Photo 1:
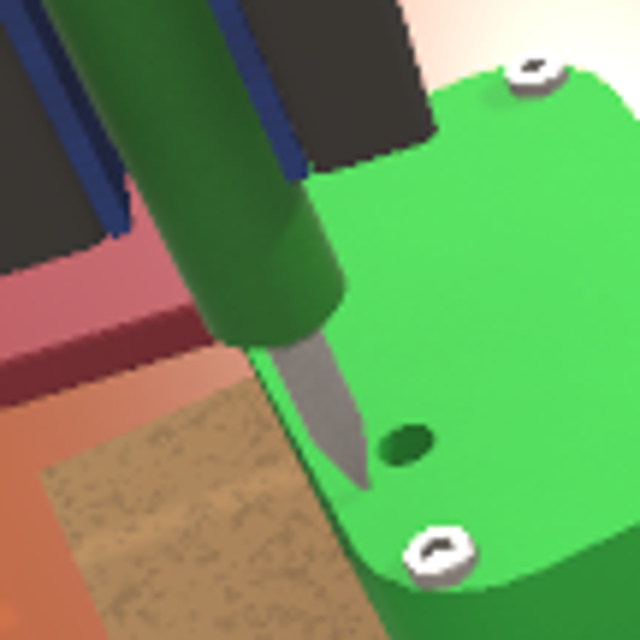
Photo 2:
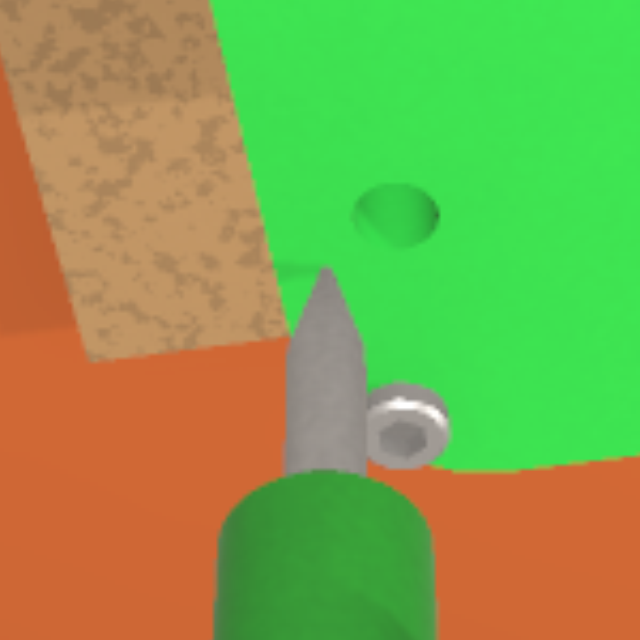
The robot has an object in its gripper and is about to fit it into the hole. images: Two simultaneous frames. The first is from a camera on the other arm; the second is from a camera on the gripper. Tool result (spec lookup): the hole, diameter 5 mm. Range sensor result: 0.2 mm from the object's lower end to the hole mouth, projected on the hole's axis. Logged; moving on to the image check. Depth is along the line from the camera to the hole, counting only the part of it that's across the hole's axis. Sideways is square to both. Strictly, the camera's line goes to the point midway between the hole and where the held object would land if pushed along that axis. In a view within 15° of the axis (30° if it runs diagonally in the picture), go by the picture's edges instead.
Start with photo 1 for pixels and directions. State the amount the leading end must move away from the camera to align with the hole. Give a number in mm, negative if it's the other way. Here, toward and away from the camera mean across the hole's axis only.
3.4
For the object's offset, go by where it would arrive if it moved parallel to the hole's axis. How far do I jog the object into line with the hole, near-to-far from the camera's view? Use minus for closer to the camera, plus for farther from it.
+3.4 mm
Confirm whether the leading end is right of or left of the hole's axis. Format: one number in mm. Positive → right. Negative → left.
-4.4
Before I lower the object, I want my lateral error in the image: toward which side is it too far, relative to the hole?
The left.
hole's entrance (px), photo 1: (405, 445)
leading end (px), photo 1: (365, 489)
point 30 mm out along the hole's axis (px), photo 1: (276, 160)
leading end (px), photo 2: (326, 269)
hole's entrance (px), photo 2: (395, 216)
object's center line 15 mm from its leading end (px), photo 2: (325, 468)
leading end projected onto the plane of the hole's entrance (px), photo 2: (326, 268)
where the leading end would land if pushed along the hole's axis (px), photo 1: (366, 490)
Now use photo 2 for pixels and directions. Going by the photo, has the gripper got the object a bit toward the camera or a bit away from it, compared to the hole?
A bit away from the camera, 3.8 mm.
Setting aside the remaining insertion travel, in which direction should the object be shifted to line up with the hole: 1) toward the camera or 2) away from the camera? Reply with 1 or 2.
1
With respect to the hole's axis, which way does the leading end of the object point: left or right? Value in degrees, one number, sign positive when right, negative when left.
0
